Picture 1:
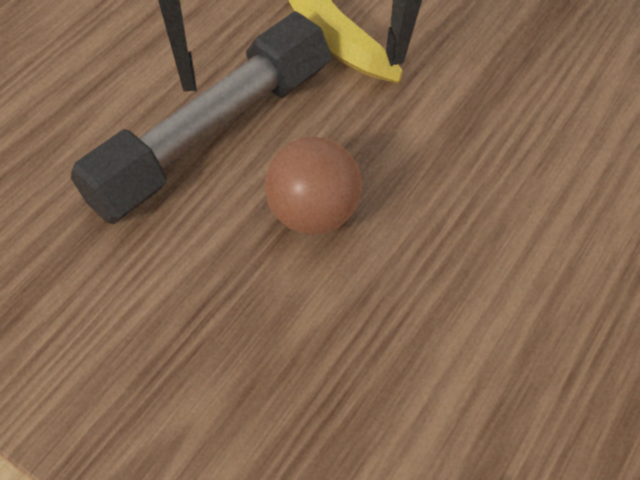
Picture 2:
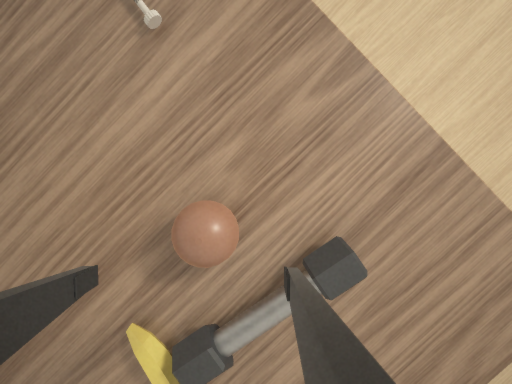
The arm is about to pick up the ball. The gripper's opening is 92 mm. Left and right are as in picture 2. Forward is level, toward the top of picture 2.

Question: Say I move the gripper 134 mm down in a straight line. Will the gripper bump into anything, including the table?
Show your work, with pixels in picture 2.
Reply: Path of the gripper's tip: [190, 275] to [225, 225]
Height above the table: 120 mm to -14 mm
After 121 mm, a finger hits the table at [272, 223].
Answer: Yes
